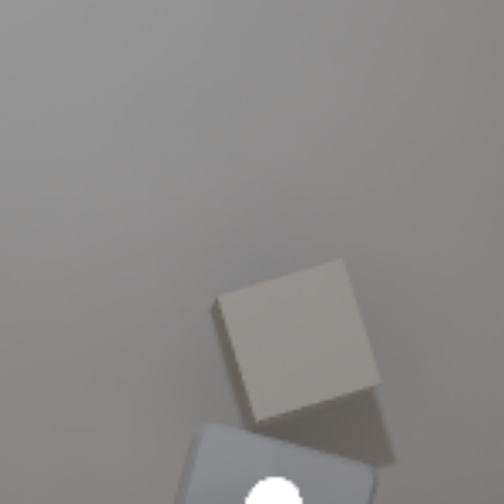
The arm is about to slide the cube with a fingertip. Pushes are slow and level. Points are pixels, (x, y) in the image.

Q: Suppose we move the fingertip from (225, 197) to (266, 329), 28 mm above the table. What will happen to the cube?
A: It slides, and turns counterclockwise by about 35° (seen from above).
